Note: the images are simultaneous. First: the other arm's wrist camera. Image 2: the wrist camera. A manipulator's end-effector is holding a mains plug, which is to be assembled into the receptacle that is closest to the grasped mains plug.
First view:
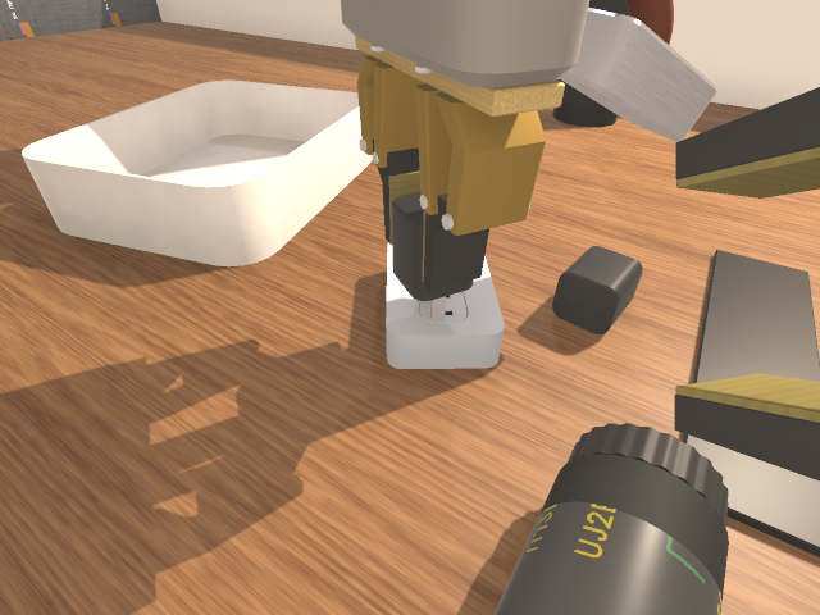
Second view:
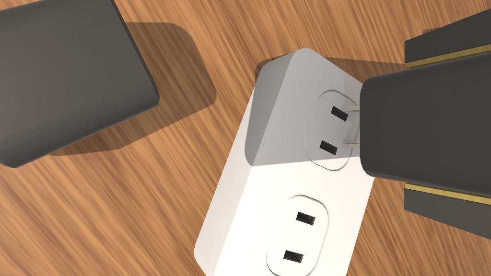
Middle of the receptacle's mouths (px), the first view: (442, 304)
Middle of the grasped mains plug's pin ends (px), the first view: (431, 308)
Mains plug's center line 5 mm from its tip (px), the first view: (431, 300)
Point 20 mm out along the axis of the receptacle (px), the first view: (445, 267)
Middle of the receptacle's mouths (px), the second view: (334, 130)
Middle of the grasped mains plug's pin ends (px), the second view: (348, 127)
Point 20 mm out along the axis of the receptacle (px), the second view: (385, 130)
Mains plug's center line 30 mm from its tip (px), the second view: (437, 125)
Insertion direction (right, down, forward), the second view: [-0.44, -0.02, 0.90]
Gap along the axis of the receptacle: 0.2 mm
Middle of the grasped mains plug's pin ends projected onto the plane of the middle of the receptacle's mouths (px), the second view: (348, 127)
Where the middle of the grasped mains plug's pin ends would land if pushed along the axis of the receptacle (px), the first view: (430, 309)
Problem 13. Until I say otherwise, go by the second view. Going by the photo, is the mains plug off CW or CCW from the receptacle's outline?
It's off 23° CCW.
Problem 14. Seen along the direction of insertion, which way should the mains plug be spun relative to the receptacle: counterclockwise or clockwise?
It should be spun clockwise.
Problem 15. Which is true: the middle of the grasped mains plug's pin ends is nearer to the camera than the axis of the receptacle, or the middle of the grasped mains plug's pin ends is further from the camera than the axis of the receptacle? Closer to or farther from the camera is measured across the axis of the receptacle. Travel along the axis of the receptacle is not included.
Further
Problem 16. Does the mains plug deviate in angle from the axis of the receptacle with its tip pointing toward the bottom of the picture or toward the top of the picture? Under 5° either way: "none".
none
